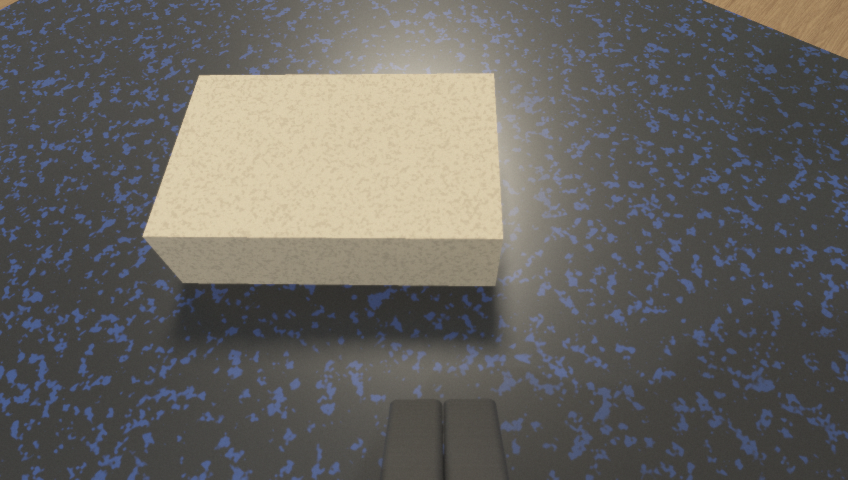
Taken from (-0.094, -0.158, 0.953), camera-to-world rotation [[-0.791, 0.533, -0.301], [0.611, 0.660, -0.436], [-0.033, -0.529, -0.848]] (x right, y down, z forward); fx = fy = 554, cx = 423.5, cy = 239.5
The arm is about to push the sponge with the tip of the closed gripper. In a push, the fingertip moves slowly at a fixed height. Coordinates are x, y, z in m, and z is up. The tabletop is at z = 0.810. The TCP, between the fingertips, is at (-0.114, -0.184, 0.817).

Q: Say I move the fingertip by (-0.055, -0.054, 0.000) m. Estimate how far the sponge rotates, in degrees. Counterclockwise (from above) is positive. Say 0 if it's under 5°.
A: 34
